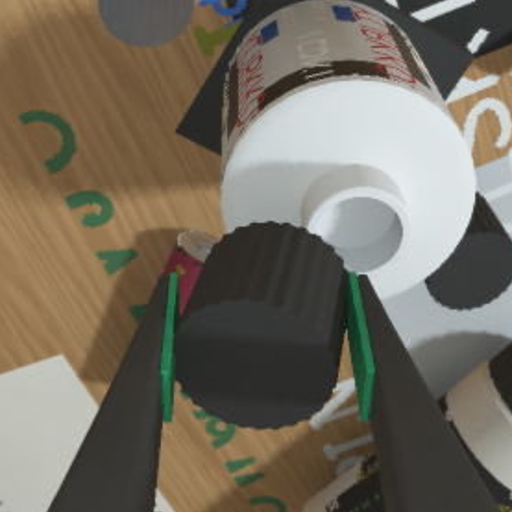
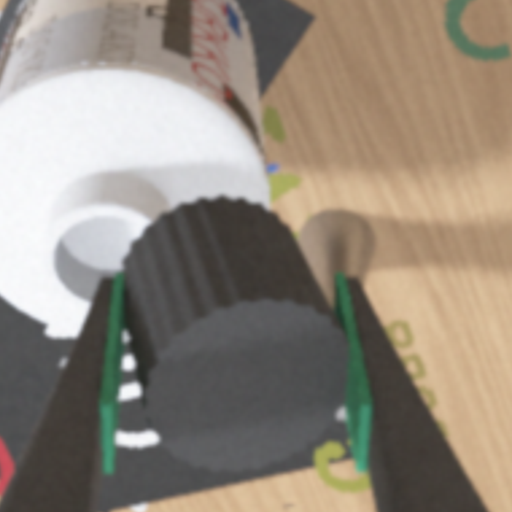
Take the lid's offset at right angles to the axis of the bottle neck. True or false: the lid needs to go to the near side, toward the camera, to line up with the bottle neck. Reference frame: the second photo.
False
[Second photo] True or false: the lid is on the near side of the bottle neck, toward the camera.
True
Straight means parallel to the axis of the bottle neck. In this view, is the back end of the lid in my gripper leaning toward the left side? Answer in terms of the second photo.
No
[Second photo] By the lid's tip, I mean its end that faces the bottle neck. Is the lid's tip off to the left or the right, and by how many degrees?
The left, 11°
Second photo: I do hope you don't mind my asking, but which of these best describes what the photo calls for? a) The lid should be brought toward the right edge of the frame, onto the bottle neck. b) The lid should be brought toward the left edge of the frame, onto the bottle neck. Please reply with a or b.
b
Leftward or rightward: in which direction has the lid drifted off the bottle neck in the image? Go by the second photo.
Rightward
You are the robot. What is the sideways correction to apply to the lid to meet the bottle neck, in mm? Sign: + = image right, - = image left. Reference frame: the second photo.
-17.8 mm
